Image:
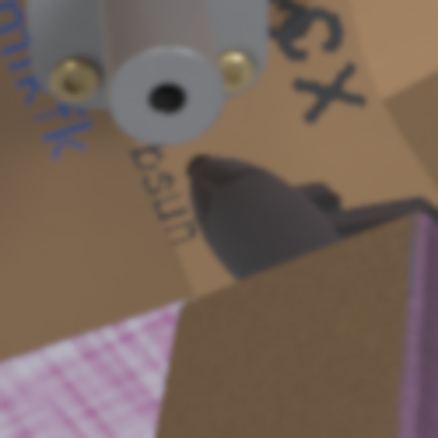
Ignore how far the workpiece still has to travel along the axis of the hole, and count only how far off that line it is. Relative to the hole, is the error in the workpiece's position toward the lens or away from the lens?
Away from the lens
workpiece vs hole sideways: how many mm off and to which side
2.5 mm, right
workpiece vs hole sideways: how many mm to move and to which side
2.5 mm, left
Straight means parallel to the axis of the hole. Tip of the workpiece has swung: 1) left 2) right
1
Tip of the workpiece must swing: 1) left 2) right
2
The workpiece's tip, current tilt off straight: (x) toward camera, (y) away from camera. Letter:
y
